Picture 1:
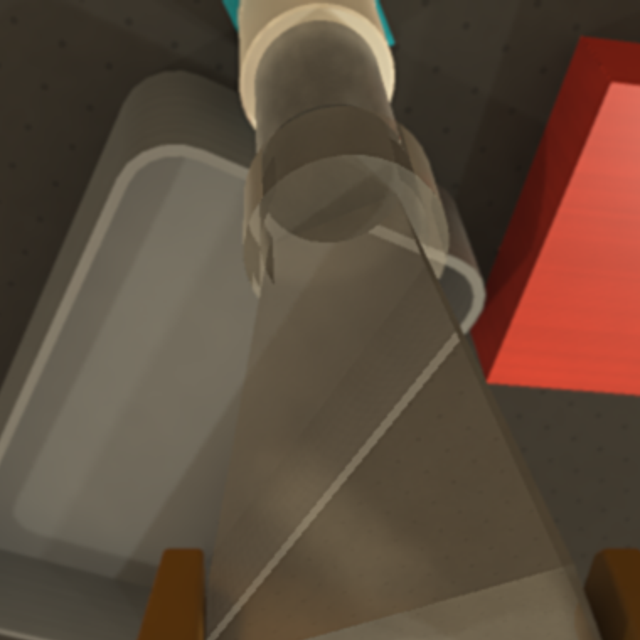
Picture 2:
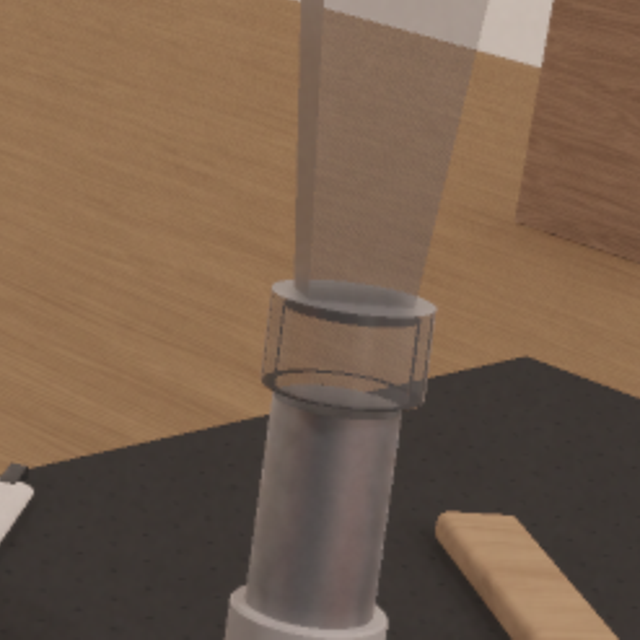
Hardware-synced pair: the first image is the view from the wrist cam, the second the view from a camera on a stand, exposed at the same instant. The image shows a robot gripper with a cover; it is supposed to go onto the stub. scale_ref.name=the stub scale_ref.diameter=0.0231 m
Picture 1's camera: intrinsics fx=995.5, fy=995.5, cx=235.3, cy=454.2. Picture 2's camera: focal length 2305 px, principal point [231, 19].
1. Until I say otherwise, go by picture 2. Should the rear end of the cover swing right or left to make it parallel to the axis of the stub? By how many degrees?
0 degrees
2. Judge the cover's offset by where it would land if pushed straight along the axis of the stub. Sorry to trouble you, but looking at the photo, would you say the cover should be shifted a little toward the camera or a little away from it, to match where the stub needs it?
away
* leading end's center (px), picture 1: [337, 197]
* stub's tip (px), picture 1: [331, 176]
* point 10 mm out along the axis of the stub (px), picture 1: [336, 207]
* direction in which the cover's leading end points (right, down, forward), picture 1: [0.01, -0.66, 0.75]
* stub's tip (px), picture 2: [337, 401]
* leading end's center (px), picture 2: [341, 390]
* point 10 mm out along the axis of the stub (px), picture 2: [344, 346]
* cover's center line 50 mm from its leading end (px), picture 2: [378, 109]
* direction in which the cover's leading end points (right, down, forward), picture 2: [-0.12, 0.99, 0.07]
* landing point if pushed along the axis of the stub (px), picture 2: [339, 405]
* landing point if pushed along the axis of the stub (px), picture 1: [336, 189]
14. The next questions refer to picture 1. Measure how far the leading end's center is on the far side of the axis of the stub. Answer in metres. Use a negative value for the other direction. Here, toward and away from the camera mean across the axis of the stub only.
0.0023
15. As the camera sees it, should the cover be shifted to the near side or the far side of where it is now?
the near side
